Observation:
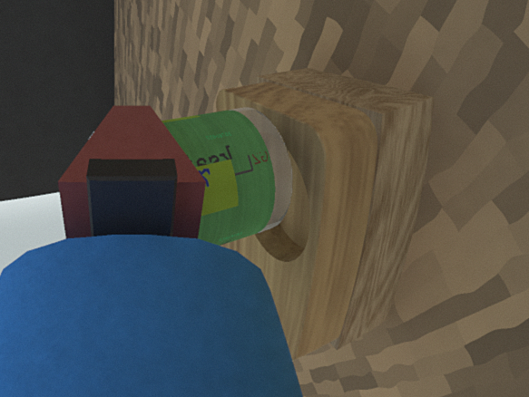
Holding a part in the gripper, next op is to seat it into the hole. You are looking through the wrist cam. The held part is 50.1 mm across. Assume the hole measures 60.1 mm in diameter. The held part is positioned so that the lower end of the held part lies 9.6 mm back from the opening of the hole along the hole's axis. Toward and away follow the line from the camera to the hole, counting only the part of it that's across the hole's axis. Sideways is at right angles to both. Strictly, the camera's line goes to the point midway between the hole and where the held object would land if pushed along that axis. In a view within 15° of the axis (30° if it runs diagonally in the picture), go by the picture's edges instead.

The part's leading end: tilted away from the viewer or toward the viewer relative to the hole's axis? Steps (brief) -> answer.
Leading end at (256, 168)
20 mm back along its center line: (213, 178)
If it were straight, that would be at (211, 179)
The difference has a component of 1.7 px toward the viewer
At about 0.92 px/mm, that's 1.7 / 0.92 = 1.8 mm
Its back end leans asin(1.8 / 20) = 5° that way, so its leading end points away from the viewer
Final answer: away

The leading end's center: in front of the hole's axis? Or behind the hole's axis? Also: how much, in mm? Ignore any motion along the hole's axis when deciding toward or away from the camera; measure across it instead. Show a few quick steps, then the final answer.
Leading end at (256, 168), hole at (269, 197)
Gap along the axis ≈ 9.6 mm
Pushed straight in, it lands at (276, 162)
Its miss has a component of 15.3 px toward the viewer
Scale that way ≈ 1.13 px/mm
Offset = 15.3 / 1.13 = 13.5 mm
Final answer: 13.5 mm in front
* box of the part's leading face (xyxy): [227, 112, 292, 222]
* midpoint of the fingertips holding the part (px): (131, 176)
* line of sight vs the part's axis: 57°
